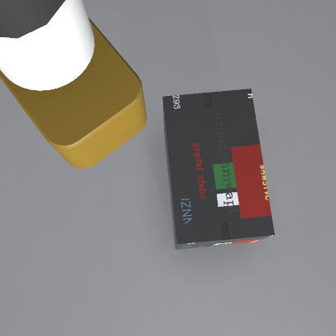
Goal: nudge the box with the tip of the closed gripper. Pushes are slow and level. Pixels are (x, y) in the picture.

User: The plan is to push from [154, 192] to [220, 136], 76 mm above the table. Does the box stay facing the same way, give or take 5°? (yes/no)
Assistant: no
